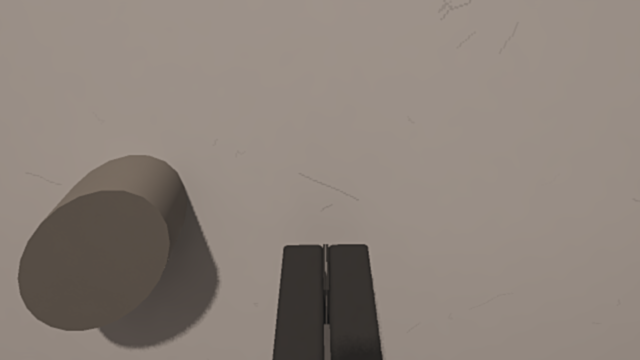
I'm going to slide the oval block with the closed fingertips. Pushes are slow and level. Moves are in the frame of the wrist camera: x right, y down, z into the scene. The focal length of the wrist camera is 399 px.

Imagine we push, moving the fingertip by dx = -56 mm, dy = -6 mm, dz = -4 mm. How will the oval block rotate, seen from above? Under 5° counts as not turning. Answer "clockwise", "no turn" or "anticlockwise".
anticlockwise

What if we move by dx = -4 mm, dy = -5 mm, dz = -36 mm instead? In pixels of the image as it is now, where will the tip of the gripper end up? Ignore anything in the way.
(310, 271)
